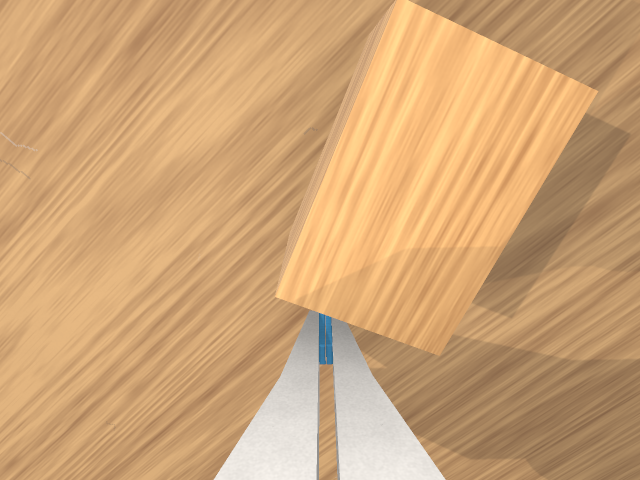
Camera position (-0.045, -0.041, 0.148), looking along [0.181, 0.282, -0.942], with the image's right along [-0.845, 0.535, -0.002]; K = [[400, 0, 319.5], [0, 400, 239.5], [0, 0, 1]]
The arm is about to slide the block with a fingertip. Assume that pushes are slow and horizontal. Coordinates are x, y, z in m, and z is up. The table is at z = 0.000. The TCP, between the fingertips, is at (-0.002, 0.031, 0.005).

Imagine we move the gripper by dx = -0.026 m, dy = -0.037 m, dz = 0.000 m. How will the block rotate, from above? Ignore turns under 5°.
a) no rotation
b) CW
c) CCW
b

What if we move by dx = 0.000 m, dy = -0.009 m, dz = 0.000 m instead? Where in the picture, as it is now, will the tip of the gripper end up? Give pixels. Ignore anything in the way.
(312, 300)
